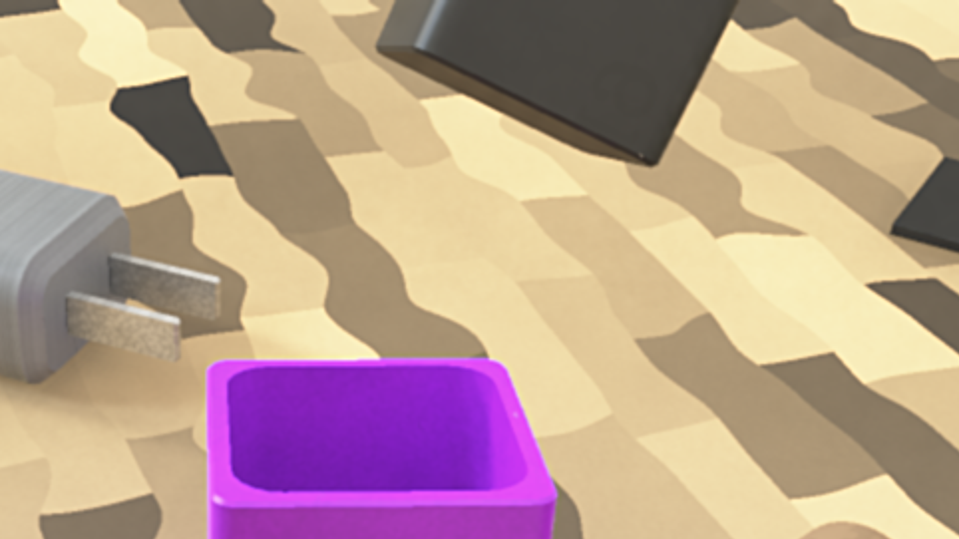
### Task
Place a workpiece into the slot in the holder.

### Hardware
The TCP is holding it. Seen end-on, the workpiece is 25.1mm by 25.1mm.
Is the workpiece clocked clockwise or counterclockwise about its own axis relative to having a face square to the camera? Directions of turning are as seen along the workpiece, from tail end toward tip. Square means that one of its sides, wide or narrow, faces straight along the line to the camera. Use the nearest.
Counterclockwise

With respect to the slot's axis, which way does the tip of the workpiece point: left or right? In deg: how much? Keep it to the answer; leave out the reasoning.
22 degrees left

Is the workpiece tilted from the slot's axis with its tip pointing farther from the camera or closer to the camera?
Closer

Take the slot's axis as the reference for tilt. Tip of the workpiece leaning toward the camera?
Yes

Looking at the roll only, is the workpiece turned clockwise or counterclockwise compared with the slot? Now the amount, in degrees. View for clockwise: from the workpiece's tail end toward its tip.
0 degrees
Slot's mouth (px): (370, 424)
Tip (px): (507, 107)
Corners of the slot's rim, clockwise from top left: (225, 366), (488, 364), (536, 490), (231, 493)
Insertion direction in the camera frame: [-0.01, 0.85, 0.52]
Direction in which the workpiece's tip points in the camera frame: [-0.41, 0.88, 0.24]
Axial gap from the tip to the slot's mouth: 34 mm
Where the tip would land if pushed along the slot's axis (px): (479, 427)
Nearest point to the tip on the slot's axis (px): (386, 104)
